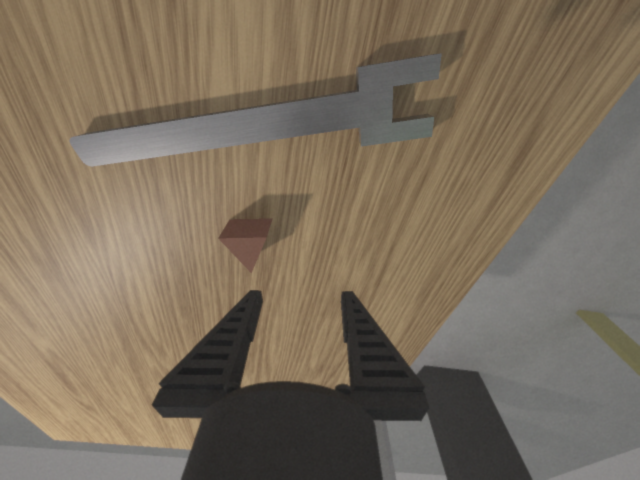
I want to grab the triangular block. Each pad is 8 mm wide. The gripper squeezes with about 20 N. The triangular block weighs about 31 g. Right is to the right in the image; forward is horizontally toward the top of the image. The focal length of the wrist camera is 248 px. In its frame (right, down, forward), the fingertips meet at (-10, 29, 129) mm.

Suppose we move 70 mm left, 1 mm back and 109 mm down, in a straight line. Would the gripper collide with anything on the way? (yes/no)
no

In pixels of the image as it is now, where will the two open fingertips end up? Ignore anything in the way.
(208, 201) and (254, 201)
